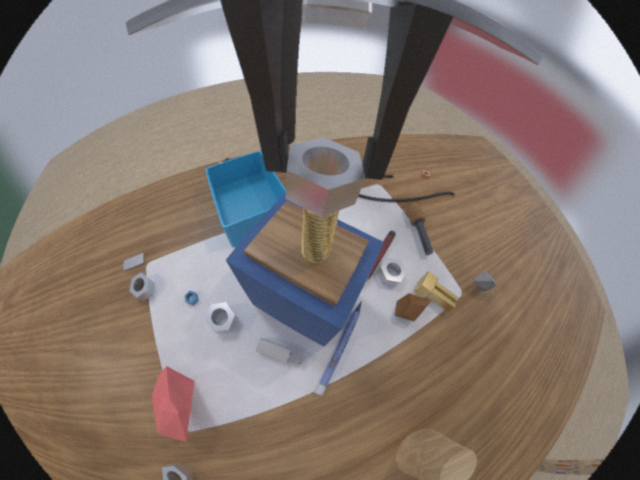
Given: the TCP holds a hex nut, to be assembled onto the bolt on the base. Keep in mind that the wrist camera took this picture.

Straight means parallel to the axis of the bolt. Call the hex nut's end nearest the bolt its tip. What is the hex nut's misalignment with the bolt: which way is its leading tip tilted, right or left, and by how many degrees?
Left, 3 degrees

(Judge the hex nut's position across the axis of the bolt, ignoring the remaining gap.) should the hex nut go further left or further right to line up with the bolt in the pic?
further right
